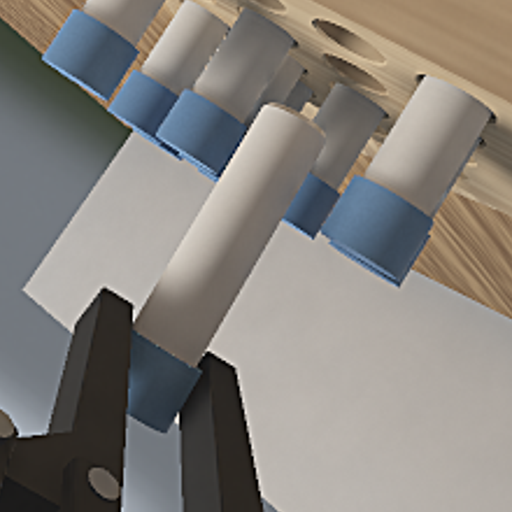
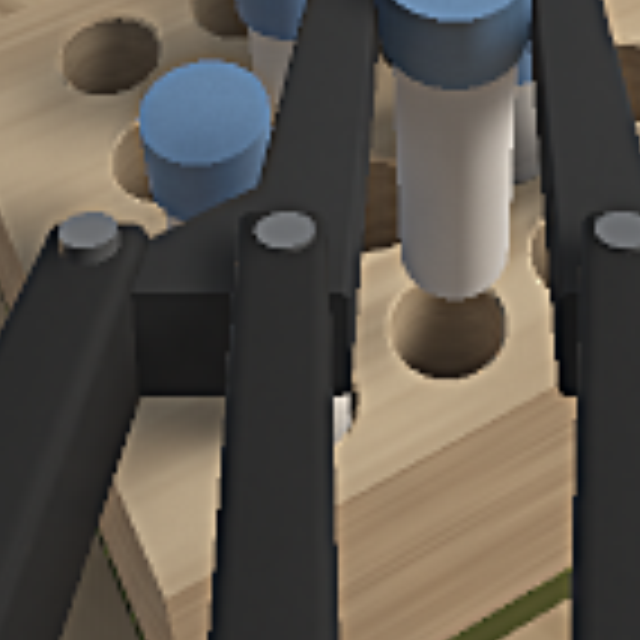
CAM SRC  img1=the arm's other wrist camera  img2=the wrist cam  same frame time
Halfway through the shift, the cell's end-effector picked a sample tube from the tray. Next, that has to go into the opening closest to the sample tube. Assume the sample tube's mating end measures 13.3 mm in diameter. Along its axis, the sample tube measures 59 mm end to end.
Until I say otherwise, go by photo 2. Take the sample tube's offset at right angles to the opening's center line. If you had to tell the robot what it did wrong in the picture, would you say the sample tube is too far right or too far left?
I'd say it's too far right.
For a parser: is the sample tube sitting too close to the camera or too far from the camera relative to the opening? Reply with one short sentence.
It is too close to the camera.
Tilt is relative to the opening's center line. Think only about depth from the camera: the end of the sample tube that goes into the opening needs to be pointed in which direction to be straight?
Toward the camera
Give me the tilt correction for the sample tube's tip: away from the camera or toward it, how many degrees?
Toward the camera, 6°
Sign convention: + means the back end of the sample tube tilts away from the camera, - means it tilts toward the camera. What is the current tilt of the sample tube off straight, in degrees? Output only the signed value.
-6
